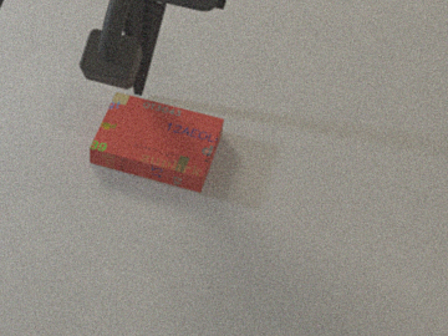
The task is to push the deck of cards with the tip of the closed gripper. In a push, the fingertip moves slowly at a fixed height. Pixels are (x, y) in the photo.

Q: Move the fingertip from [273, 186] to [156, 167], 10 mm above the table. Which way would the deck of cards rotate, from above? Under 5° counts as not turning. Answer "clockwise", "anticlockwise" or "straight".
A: clockwise
